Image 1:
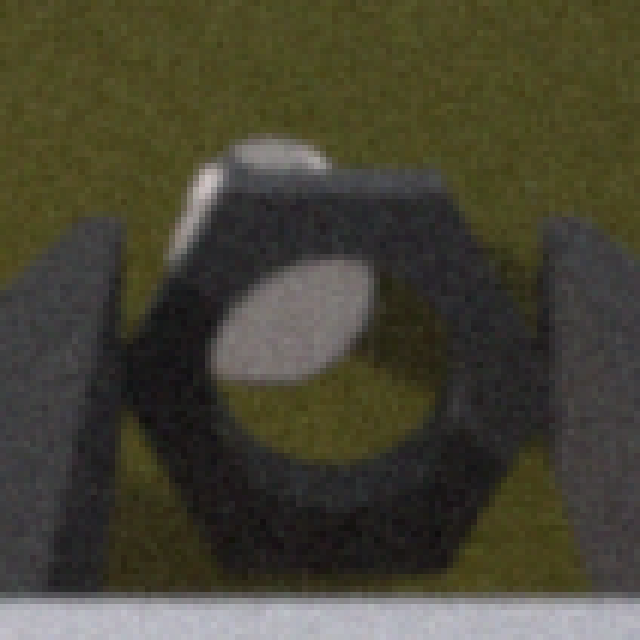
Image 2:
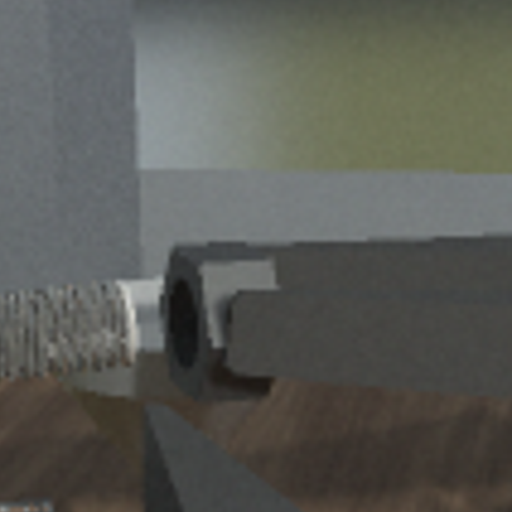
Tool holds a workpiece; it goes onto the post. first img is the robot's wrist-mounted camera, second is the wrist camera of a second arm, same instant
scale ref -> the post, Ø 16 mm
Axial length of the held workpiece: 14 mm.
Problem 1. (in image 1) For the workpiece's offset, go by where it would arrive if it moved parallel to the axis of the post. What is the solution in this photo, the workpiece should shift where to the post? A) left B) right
A

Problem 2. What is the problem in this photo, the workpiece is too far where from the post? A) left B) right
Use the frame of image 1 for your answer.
B

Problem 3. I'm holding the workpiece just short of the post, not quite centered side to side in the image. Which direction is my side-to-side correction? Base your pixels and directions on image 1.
Leftward.

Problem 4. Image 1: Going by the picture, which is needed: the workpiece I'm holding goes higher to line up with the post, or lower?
higher

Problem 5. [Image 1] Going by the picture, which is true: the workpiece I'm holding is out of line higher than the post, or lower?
lower

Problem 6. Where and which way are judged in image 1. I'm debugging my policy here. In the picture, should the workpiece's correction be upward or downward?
Upward
